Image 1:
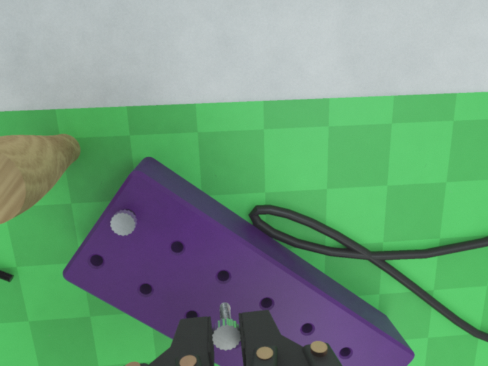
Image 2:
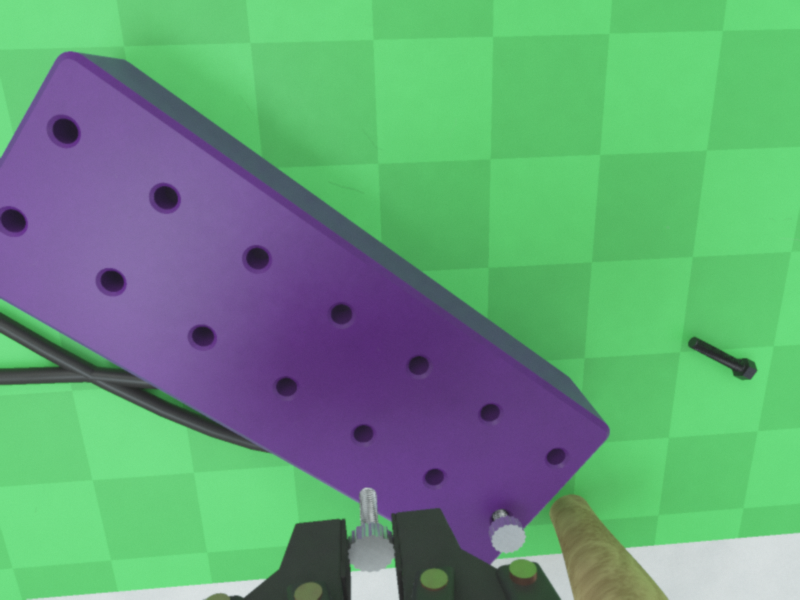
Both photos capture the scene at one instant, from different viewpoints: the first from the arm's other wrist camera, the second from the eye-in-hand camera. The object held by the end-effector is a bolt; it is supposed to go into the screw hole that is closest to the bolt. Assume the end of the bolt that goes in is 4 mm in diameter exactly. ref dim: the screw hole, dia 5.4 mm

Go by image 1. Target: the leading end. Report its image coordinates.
(224, 306)
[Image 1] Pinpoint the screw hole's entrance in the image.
(223, 276)
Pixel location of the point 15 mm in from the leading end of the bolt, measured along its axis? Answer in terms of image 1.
(226, 330)
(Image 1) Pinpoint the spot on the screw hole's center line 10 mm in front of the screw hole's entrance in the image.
(224, 288)
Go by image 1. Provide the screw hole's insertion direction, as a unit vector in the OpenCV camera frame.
[-0.08, -0.27, 0.96]
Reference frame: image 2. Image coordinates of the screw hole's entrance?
(363, 435)
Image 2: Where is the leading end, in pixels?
(367, 494)
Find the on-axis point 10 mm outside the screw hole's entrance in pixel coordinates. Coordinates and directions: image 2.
(364, 456)
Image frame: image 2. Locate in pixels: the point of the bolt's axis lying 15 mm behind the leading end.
(370, 541)
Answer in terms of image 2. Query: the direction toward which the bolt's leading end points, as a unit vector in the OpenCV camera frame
[-0.09, -0.36, 0.93]
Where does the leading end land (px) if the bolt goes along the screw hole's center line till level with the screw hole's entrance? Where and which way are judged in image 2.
(364, 438)
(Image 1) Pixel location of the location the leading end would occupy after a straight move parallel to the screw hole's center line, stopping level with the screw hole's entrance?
(222, 275)
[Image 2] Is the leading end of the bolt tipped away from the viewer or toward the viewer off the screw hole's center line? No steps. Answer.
toward
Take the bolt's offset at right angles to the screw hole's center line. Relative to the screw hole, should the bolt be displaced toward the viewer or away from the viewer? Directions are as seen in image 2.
Toward the viewer
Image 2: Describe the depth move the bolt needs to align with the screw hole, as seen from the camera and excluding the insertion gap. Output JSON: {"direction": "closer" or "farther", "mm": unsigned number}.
{"direction": "closer", "mm": 0.9}
